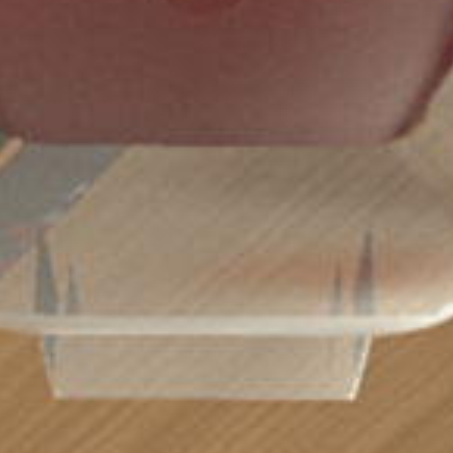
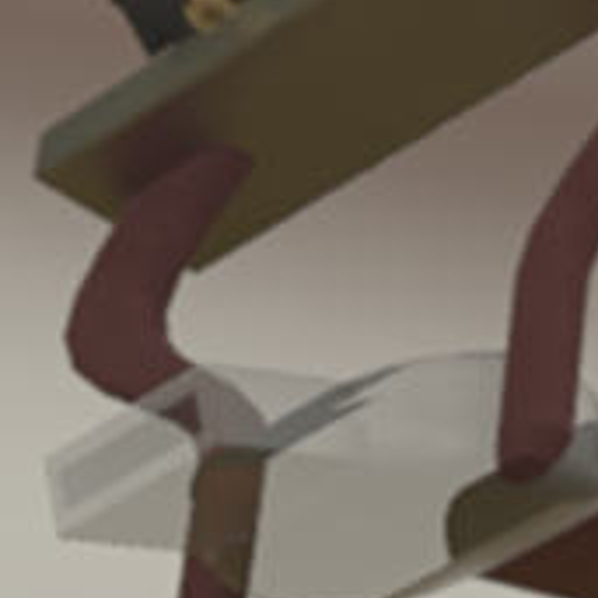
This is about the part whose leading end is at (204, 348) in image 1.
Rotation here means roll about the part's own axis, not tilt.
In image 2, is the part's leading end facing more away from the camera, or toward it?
toward

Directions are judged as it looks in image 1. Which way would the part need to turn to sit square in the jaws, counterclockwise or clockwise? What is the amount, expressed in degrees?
0°
